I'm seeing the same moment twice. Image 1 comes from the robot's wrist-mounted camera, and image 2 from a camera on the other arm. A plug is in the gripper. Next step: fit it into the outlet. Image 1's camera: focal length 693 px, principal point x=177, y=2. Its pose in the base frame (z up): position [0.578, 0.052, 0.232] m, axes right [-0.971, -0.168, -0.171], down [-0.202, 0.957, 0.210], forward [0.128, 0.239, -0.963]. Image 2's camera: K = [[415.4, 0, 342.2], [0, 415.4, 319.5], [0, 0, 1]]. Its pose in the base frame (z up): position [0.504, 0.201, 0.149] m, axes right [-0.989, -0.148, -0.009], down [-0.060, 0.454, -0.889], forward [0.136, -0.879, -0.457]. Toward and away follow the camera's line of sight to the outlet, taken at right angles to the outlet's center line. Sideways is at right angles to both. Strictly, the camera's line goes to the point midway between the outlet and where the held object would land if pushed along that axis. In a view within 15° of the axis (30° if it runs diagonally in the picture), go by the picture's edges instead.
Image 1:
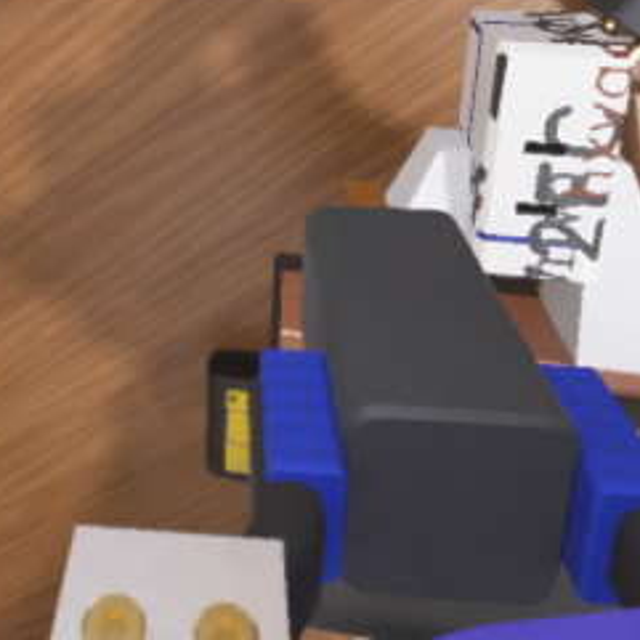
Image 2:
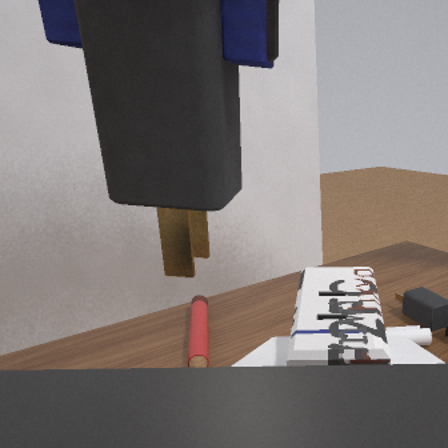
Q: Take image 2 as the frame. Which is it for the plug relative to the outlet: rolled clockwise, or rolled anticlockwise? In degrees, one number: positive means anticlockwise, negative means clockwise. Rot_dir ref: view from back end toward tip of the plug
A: 0

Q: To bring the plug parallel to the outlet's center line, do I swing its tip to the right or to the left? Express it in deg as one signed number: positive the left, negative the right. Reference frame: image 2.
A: -6

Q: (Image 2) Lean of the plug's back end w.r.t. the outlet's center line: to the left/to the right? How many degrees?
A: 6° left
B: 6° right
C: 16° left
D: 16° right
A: B

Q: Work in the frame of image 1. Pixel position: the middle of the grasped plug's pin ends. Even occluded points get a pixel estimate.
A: x=357, y=216

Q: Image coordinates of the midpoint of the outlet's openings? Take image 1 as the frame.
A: x=540, y=179

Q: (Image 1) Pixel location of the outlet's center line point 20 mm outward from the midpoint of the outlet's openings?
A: x=582, y=243

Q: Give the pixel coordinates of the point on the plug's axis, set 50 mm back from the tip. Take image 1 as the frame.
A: x=437, y=461

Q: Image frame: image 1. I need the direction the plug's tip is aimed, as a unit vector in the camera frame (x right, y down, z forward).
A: [0.08, -0.24, 0.97]

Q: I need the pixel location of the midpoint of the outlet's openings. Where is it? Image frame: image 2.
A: x=332, y=304

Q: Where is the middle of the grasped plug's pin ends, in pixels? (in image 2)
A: x=189, y=266

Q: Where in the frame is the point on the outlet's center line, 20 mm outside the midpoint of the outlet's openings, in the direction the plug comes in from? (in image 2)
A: x=330, y=231

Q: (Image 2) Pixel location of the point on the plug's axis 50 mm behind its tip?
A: x=164, y=10

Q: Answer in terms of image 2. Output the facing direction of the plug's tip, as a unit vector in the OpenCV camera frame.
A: [-0.09, 0.88, 0.48]

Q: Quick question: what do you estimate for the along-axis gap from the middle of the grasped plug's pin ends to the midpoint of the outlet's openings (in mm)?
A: 13 mm

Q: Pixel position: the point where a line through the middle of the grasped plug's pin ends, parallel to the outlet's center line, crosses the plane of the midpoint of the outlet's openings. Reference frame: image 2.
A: x=198, y=312

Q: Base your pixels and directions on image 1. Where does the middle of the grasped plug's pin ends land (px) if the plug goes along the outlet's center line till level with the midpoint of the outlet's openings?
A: x=352, y=179
